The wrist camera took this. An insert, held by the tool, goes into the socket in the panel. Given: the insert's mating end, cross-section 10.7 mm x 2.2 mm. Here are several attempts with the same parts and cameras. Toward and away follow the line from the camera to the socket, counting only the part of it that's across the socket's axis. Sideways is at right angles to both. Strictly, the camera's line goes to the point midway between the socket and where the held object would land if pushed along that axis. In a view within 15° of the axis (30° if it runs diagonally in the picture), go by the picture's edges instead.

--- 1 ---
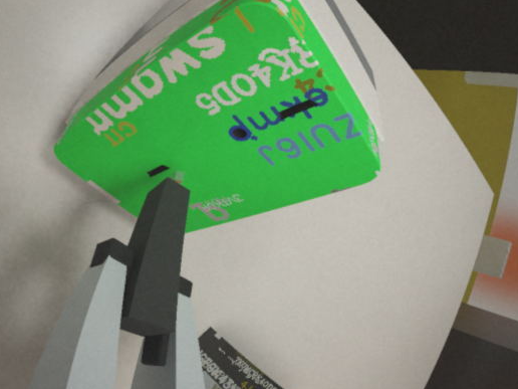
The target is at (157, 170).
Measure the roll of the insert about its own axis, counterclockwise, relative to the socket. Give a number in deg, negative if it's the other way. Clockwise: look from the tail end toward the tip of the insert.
9.8
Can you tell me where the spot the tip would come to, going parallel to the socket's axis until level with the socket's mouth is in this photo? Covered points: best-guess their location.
(177, 162)
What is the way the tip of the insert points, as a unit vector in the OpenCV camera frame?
[0.00, -0.75, 0.66]

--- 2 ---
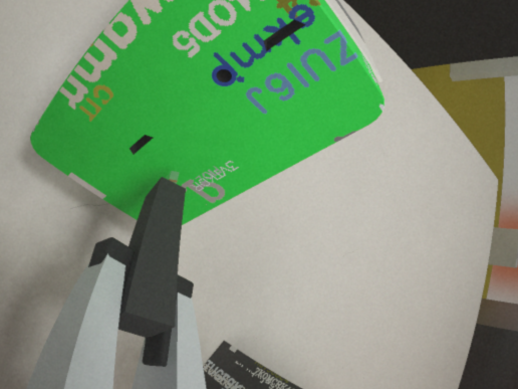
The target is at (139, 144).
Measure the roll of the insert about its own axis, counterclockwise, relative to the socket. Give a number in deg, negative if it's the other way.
11.3
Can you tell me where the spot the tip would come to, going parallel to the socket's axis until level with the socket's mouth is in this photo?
(171, 168)
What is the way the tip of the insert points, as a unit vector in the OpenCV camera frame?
[-0.05, -0.72, 0.69]

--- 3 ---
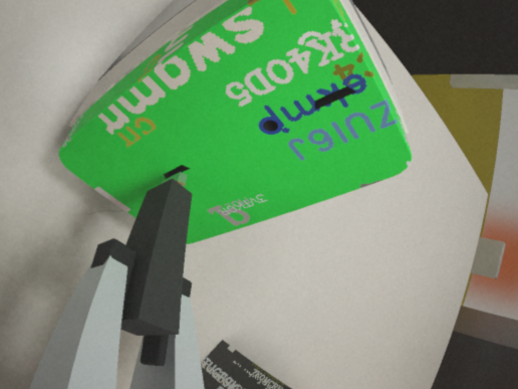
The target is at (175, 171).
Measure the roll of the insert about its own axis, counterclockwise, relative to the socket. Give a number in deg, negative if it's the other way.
0.0
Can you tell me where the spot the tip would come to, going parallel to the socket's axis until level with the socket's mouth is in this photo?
(175, 171)
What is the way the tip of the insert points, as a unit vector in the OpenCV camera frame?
[0.00, -0.75, 0.66]
